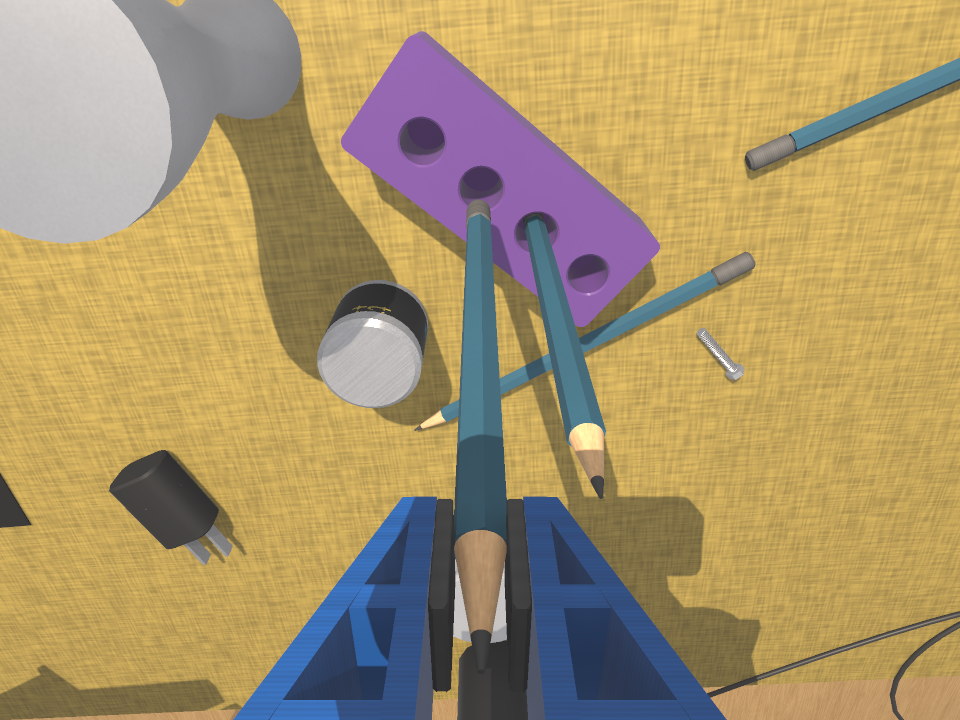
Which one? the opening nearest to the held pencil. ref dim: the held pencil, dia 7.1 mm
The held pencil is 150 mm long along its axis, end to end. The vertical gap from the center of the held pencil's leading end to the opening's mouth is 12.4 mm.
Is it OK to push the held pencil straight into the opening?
No. Shift the held pencil 3 mm toward the top of the picture. Then push it straight in.
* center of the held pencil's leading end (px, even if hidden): [478, 210]
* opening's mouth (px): [481, 189]
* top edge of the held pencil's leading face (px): [478, 201]
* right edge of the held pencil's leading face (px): [486, 210]
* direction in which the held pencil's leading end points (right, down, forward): [0.00, -0.49, 0.87]
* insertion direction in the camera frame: [0.00, -0.49, 0.87]
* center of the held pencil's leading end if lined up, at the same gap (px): [481, 200]
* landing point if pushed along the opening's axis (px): [478, 199]
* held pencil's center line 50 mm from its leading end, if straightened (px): [478, 272]
